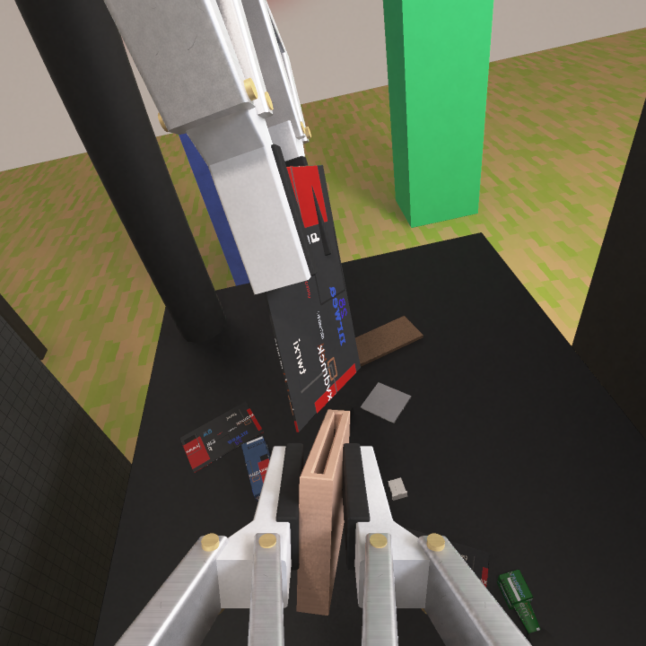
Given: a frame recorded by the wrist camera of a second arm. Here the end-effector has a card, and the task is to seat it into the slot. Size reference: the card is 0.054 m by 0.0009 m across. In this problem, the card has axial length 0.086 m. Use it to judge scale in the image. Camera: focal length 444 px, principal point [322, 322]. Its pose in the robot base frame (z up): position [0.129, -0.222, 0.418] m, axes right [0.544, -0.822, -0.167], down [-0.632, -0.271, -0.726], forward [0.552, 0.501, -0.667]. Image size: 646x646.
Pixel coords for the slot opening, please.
[329, 437]
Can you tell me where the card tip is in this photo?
[332, 396]
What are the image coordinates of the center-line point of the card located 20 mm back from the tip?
[322, 348]
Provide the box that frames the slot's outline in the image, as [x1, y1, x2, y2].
[313, 412, 341, 473]
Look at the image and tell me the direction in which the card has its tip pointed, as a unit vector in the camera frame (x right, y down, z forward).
[0.19, 0.95, 0.26]
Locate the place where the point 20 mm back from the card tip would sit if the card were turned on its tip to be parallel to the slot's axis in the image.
[334, 345]
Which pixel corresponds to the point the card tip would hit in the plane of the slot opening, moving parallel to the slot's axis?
[332, 423]
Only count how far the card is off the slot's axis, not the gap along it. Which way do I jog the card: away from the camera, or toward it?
toward
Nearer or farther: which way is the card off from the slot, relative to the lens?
Farther
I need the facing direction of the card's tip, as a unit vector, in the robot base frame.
[-0.35, -0.29, -0.89]
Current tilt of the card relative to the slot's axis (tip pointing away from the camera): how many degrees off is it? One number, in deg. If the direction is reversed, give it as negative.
8
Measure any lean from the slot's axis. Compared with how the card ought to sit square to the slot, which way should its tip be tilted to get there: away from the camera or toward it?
Toward it
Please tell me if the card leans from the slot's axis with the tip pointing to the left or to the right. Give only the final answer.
Right
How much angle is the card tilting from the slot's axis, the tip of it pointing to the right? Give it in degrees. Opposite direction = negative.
12
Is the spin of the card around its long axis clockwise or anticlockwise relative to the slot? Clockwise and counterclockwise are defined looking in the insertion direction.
Clockwise
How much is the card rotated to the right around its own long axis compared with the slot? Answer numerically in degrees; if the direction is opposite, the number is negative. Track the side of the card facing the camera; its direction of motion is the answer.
-21
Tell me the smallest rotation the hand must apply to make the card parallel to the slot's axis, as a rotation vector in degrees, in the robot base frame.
[4, 13, -6]
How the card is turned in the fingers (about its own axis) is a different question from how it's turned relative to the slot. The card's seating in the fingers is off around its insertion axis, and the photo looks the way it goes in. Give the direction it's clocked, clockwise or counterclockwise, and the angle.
clockwise, 21°
